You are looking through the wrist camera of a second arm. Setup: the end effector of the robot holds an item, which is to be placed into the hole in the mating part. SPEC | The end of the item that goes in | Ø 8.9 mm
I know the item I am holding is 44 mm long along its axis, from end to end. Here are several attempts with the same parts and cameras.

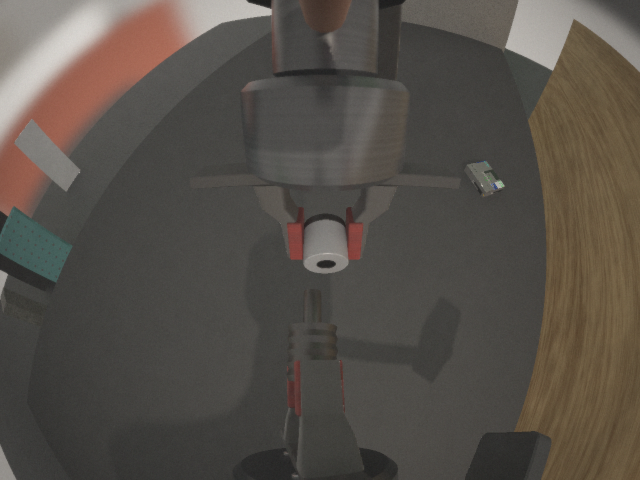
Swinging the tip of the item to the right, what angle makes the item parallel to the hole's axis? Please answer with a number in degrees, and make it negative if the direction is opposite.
-1.1

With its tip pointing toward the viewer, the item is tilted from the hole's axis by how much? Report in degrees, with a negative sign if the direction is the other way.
-0.4

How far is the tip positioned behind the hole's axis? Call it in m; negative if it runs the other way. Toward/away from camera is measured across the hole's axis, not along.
0.0041

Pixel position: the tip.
(312, 291)

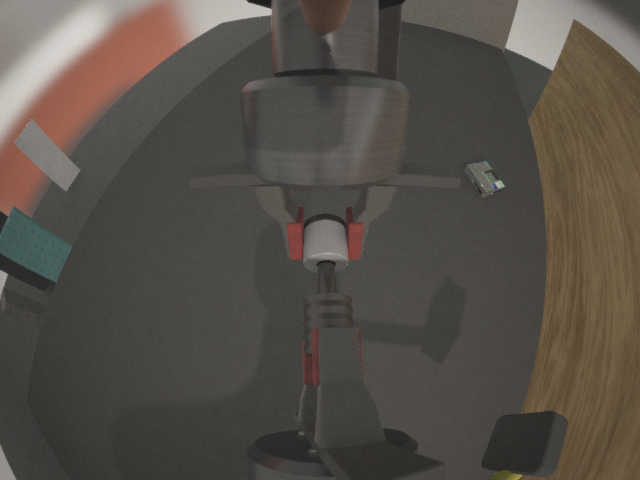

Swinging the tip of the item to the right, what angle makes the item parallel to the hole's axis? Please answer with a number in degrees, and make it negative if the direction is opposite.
0.0

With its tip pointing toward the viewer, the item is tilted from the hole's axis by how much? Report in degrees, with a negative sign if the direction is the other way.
0.0

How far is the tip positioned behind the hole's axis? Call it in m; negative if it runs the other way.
0.0000

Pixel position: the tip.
(326, 266)

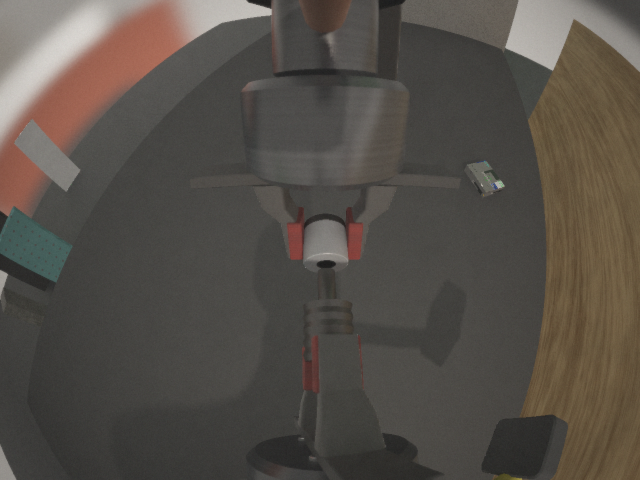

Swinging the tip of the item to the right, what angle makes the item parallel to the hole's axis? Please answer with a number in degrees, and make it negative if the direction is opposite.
0.0

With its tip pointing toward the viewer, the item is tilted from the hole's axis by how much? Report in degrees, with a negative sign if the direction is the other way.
-0.1

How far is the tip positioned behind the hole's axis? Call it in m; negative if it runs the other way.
0.0000

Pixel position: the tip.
(326, 271)

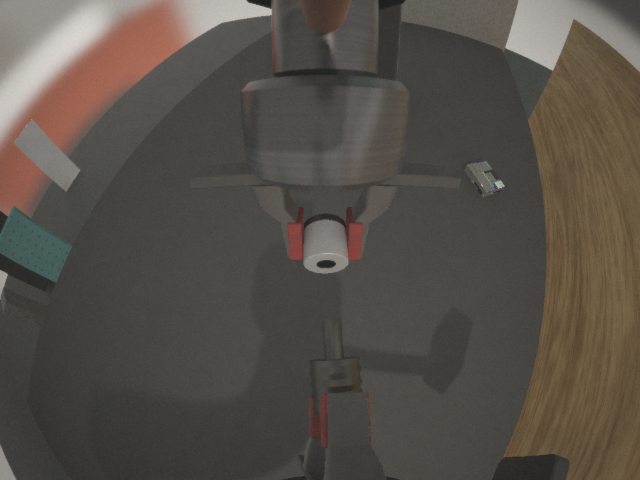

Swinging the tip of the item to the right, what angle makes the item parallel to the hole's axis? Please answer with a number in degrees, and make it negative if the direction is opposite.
1.9

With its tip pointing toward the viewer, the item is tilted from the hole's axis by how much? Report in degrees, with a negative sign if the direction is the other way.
7.1

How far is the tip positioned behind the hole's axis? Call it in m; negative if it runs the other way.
0.0011

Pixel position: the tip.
(331, 320)

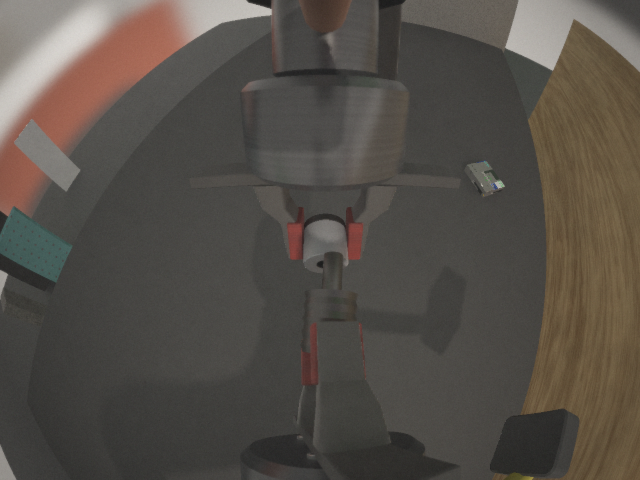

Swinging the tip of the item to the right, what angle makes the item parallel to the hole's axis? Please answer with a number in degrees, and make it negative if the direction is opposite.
-5.8

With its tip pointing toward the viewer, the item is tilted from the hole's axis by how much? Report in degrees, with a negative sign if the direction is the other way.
9.2

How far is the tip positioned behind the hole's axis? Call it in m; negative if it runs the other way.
-0.0132

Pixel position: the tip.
(333, 254)
